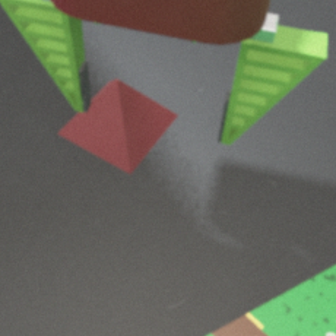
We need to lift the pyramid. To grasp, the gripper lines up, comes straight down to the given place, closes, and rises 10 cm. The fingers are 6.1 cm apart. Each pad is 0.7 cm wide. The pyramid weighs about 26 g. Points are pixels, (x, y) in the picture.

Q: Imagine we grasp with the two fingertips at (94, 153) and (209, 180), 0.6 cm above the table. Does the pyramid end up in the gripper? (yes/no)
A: no
